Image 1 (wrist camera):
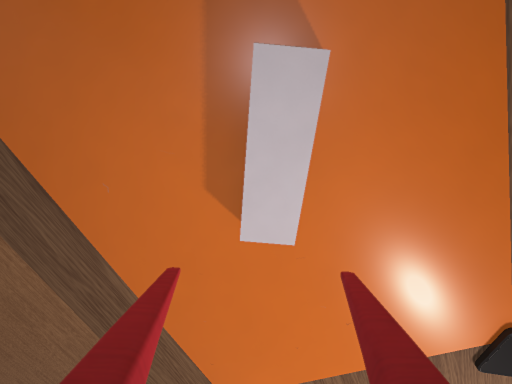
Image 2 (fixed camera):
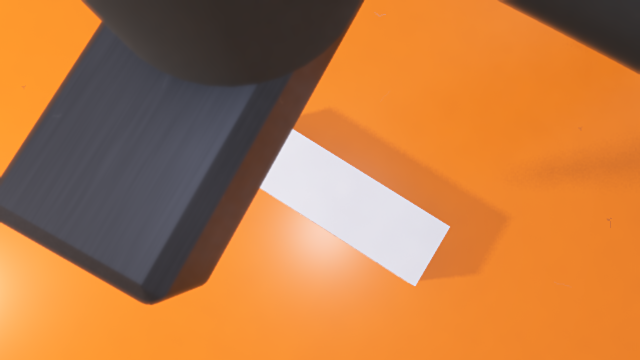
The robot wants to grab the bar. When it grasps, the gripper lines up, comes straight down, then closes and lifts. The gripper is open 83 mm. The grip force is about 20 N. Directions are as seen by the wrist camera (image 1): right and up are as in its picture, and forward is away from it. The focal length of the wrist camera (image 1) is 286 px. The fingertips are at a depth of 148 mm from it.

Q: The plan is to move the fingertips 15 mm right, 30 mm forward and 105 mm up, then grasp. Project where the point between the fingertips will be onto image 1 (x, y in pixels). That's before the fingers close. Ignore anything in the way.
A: (284, 90)

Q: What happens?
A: It's held firmly, and lifts cleanly.

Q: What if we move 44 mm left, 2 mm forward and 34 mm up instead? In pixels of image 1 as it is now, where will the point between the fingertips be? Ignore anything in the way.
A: (176, 205)

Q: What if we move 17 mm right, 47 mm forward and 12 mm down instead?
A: (283, 269)

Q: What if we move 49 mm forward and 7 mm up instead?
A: (259, 241)

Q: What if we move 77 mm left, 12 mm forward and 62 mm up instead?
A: (123, 155)

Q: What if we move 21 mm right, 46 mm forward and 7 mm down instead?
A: (290, 263)

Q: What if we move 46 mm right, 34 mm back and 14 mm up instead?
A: (376, 260)

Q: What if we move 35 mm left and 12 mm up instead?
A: (192, 248)
